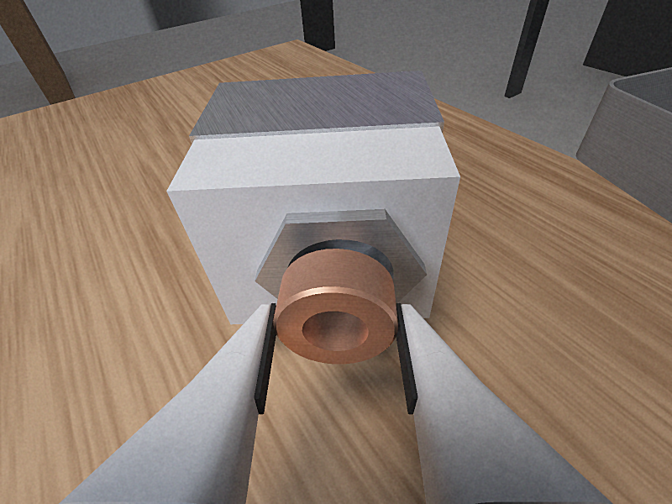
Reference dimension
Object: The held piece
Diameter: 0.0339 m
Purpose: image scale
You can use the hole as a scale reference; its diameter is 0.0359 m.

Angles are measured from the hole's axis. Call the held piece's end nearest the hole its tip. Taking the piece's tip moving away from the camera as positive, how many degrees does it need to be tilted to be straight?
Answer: -4°

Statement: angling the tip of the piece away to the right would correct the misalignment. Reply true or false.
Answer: false

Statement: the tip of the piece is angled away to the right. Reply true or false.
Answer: true

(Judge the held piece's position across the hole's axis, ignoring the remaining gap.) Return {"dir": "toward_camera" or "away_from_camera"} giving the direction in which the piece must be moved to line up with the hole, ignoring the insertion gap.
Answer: {"dir": "away_from_camera"}

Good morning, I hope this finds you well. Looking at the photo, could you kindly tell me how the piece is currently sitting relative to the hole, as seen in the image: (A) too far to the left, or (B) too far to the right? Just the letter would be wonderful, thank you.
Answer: A

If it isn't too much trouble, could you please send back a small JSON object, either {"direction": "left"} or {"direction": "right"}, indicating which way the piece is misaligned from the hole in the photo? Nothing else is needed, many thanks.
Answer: {"direction": "left"}

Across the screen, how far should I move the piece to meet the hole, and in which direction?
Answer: 0.9 mm to the right
